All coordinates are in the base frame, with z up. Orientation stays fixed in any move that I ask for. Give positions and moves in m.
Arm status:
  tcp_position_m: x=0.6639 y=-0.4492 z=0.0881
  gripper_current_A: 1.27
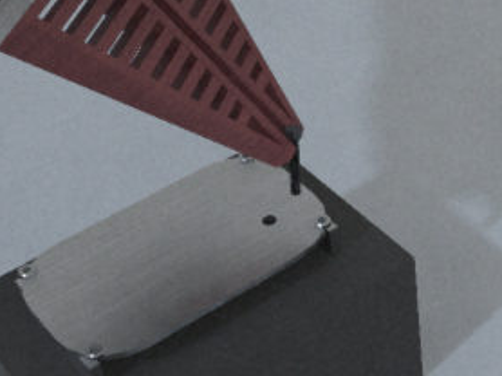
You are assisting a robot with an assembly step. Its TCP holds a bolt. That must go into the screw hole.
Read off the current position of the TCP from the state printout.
x=0.6639 y=-0.4492 z=0.0881
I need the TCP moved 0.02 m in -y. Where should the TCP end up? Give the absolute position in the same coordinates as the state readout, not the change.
x=0.6639 y=-0.4692 z=0.0881
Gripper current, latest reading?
1.27 A
